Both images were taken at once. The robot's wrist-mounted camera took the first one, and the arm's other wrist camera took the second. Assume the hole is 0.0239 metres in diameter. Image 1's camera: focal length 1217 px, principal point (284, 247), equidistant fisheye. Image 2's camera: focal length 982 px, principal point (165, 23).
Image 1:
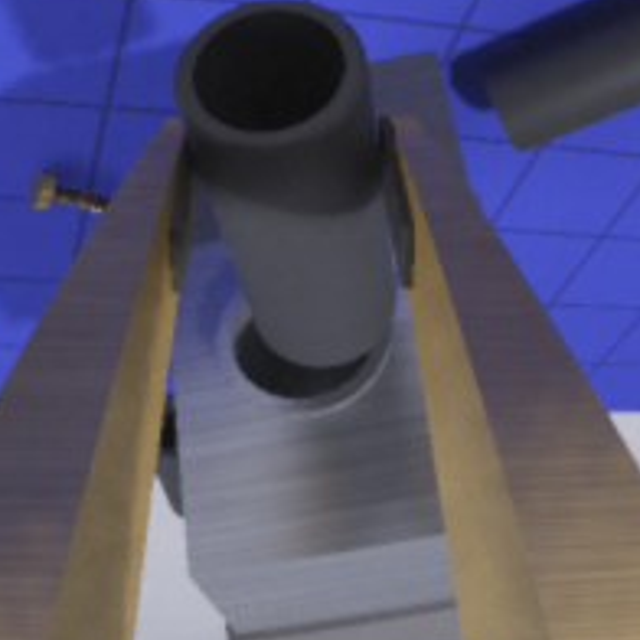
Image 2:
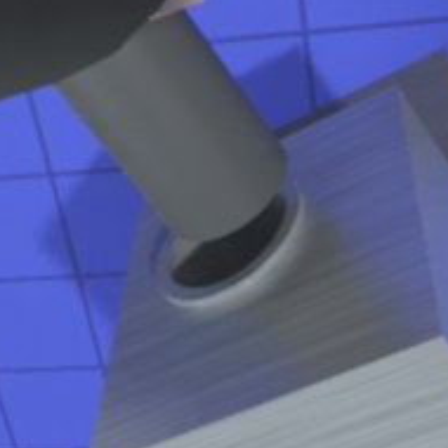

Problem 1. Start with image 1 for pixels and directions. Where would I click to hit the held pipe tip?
(323, 300)
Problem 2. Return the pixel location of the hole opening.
(302, 333)
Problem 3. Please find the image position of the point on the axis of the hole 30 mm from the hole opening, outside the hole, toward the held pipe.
(268, 234)
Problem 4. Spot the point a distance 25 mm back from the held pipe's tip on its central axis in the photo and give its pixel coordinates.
(304, 220)
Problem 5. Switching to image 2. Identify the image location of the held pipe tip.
(226, 186)
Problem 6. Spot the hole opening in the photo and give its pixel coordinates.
(225, 232)
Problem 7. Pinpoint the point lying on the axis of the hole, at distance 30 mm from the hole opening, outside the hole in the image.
(123, 103)
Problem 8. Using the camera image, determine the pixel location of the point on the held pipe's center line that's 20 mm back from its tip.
(161, 101)
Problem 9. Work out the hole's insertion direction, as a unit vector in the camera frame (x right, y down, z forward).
[0.56, 0.76, 0.33]
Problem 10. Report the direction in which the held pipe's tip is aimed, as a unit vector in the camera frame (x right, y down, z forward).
[0.54, 0.74, 0.40]
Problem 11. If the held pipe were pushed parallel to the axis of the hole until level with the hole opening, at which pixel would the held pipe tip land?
(250, 217)
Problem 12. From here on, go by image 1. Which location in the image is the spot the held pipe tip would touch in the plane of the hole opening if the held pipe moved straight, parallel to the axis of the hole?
(330, 322)
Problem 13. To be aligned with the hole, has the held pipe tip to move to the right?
no
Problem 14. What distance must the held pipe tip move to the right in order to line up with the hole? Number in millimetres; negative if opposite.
-5
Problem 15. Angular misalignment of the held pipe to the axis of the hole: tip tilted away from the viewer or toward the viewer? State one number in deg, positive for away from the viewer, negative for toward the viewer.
4
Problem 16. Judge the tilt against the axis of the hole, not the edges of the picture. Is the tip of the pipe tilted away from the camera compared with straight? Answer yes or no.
yes
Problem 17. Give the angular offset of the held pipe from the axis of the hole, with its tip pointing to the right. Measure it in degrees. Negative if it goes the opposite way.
-1
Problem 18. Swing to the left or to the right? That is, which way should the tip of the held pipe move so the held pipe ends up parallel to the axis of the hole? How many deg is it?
right, 1 degree
